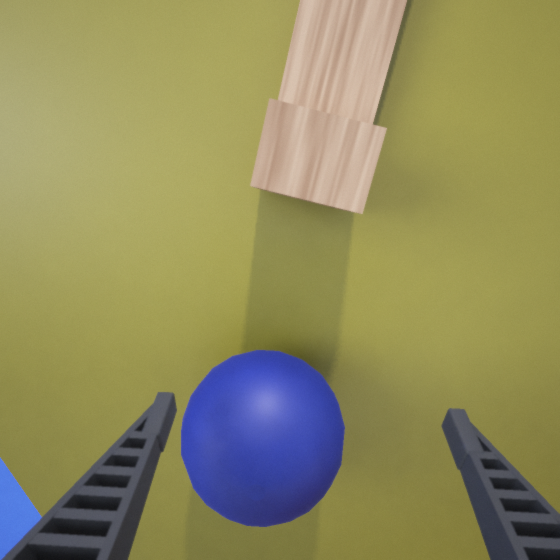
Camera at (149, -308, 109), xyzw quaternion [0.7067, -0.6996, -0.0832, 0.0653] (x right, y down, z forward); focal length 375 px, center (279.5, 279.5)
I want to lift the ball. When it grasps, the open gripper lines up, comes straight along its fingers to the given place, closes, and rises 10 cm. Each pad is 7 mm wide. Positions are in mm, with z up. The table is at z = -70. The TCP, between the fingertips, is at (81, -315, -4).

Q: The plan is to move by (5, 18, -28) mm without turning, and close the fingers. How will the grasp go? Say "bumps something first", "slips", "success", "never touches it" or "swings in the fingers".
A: slips

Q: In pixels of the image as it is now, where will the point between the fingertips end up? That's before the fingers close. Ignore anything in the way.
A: (261, 358)
